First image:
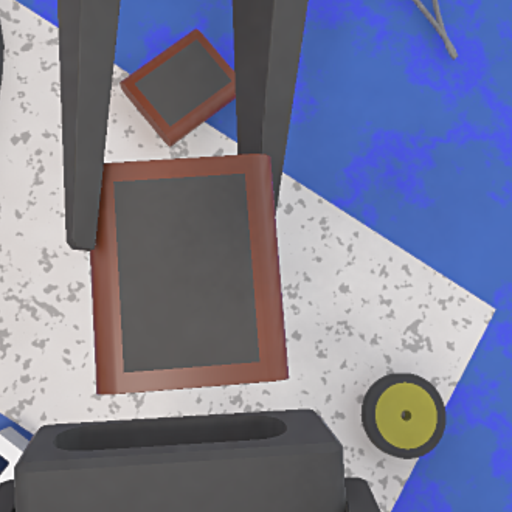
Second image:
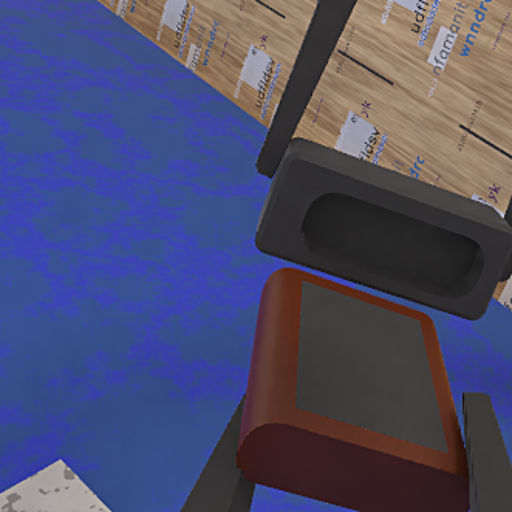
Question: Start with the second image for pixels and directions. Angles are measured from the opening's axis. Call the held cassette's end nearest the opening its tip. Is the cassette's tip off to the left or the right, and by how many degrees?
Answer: The right, 4°
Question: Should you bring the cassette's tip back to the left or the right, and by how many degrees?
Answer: The left, 4°
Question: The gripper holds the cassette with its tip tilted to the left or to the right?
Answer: The tip is tilted to the right.
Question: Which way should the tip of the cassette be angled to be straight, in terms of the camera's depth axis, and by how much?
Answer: Away from the camera, 8°
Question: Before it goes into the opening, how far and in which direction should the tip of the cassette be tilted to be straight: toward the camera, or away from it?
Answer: 8° away from the camera
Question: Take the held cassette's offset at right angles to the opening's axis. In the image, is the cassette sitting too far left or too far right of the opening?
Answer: Left
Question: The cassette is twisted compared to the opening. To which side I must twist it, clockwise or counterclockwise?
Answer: Counterclockwise
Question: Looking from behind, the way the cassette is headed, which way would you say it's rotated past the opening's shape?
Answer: Clockwise.
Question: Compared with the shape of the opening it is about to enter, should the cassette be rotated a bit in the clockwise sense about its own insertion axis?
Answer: No
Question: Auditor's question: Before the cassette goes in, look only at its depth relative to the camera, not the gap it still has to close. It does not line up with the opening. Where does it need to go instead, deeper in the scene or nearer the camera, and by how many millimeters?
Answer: Nearer the camera, 13.1 mm
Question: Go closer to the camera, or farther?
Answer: Closer.
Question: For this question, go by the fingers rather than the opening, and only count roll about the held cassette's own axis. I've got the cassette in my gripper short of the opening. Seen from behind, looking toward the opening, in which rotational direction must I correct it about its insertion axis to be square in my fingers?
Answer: Counter-clockwise
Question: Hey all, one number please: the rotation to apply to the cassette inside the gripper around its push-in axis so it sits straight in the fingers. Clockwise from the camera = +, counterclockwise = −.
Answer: -25°
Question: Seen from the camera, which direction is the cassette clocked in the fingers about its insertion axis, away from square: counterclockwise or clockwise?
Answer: clockwise
